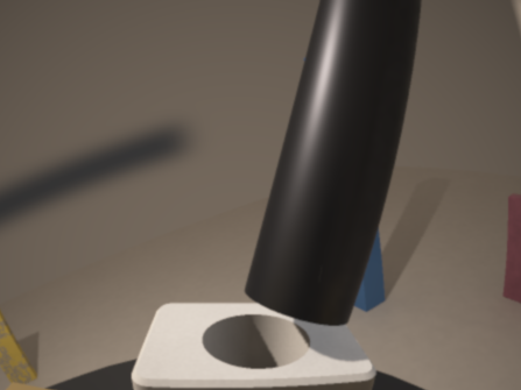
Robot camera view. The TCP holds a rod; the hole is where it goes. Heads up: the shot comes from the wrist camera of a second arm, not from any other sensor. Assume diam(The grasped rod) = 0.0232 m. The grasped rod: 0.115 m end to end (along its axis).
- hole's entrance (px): (256, 337)
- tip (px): (297, 303)
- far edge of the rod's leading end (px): (293, 290)
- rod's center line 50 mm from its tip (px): (356, 80)
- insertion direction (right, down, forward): [-0.01, 0.94, 0.34]
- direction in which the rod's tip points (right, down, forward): [-0.25, 0.94, 0.22]
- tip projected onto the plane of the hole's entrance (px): (294, 336)
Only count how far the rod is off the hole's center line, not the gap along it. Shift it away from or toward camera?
Toward
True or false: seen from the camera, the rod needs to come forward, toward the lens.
True
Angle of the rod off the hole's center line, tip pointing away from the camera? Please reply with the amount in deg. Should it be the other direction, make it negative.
-9
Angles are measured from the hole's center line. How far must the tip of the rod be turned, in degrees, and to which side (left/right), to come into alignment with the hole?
13 degrees, right
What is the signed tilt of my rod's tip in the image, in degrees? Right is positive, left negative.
-13°
